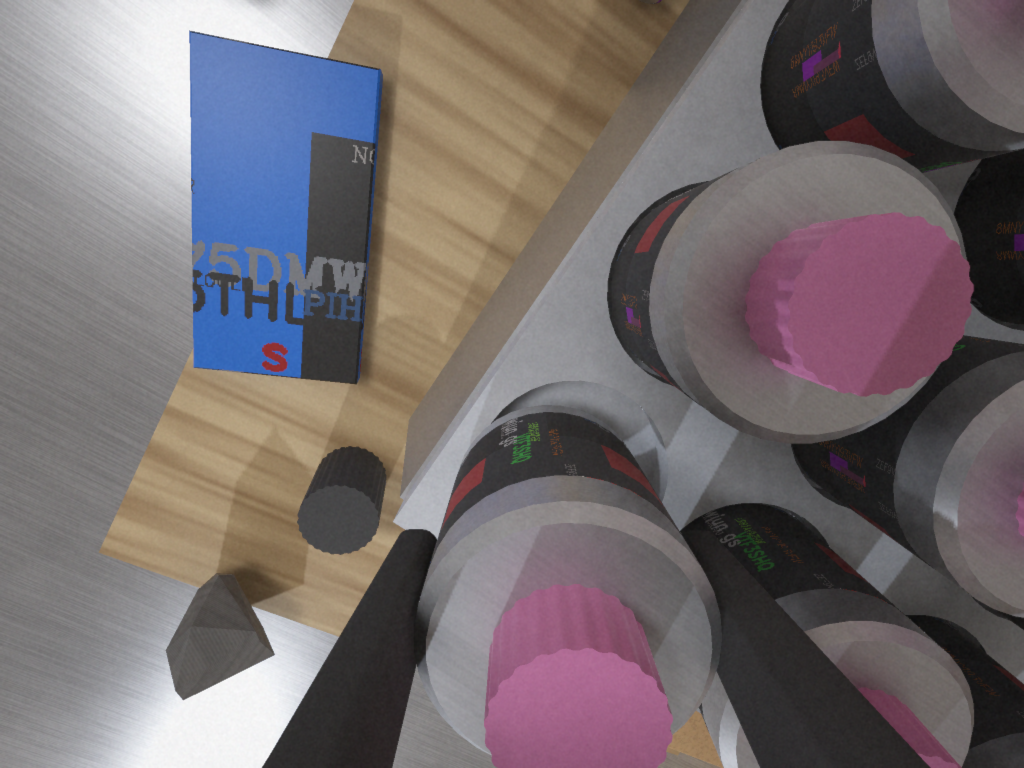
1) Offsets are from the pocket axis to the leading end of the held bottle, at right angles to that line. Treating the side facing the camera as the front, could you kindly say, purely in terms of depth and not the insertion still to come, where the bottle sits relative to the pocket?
Behind it

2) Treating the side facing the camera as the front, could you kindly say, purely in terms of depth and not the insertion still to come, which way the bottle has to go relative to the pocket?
Toward the front

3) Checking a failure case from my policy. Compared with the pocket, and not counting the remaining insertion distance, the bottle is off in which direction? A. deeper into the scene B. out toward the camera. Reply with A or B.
A

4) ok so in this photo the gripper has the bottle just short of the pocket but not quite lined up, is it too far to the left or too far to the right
too far to the left
